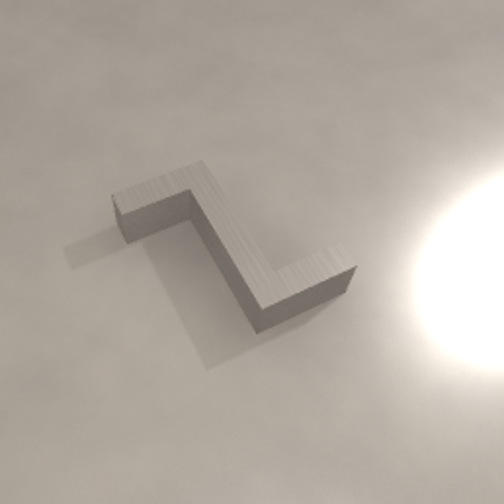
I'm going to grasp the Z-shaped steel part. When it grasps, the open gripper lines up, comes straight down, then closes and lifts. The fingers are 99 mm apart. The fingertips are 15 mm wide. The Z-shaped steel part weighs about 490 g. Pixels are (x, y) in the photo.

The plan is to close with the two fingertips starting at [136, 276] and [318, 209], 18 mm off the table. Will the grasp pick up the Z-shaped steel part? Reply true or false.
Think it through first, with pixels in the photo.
Way in: clear.
The fingers overlap it by 10 mm from their tips.
Width at the pads: 14 mm
Once gripped, the pads press on it head-on.
Weight: about 490 g
Center of mass: [228, 243], 1 mm horizontally from the middle of where it's gripped
The pads can hold that.
Answer: true
